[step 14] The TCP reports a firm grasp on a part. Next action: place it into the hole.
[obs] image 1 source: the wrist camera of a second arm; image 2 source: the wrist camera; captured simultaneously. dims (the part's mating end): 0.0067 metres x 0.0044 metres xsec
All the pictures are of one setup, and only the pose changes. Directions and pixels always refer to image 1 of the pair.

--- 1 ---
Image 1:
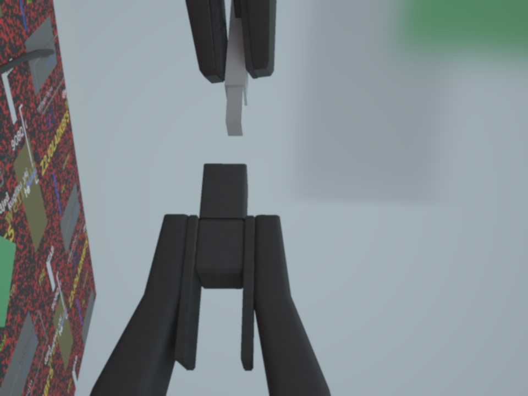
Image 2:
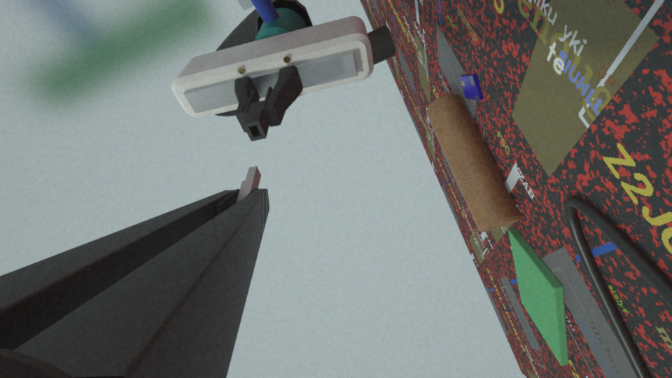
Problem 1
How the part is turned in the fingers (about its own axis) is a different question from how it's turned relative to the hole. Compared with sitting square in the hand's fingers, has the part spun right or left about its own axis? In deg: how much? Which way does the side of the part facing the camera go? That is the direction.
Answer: right, 9°
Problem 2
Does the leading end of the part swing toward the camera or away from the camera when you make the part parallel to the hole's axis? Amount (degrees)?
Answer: 0°
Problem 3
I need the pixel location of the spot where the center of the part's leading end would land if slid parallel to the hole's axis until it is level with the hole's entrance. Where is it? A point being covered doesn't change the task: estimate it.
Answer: (231,199)

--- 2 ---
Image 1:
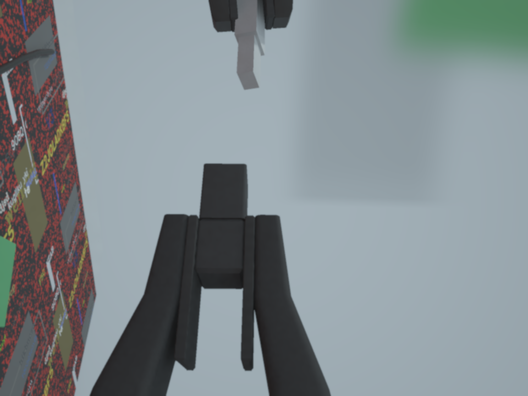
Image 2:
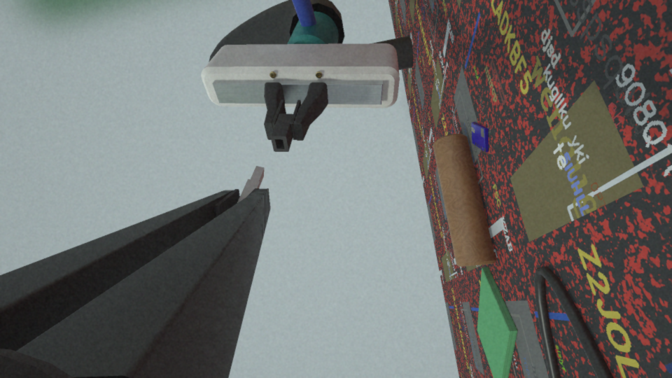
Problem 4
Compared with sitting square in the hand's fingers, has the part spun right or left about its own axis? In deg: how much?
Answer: left, 14°
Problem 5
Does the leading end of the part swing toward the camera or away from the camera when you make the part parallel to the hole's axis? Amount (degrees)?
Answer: toward, 3°
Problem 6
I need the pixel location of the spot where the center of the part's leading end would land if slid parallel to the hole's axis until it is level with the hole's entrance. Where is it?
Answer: (245,170)
